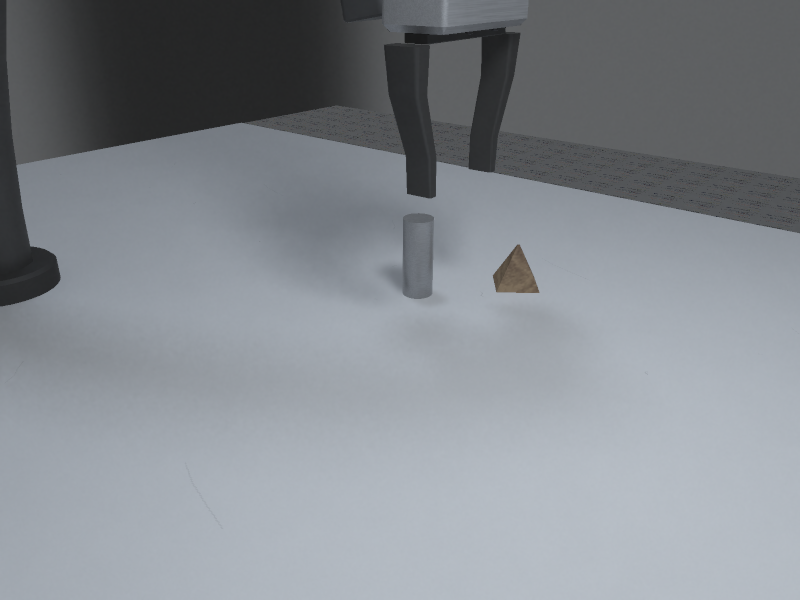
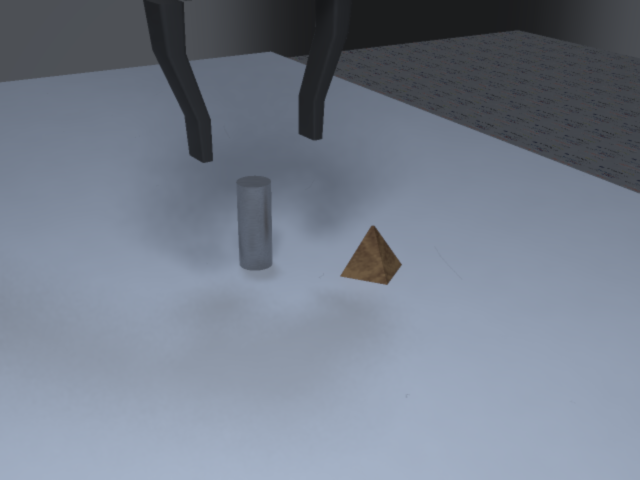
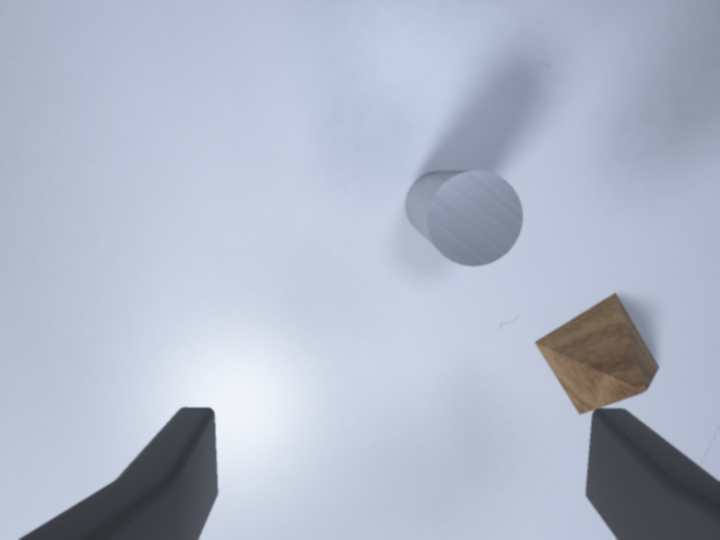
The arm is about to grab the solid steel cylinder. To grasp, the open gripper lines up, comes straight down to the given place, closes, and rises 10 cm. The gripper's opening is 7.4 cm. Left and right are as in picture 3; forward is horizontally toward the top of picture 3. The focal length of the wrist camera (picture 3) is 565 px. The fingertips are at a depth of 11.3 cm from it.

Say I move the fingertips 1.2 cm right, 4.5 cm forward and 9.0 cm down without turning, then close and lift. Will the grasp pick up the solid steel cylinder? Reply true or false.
true

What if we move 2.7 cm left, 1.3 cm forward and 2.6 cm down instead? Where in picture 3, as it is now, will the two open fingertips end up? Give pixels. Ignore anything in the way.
(126, 350) and (434, 351)

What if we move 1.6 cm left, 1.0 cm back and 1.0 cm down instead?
(155, 476) and (493, 477)

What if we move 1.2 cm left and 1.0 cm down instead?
(172, 431) and (515, 432)

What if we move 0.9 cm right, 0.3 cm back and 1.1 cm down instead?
(269, 441) and (607, 442)

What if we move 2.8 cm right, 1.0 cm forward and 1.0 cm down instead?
(359, 386) and (705, 387)
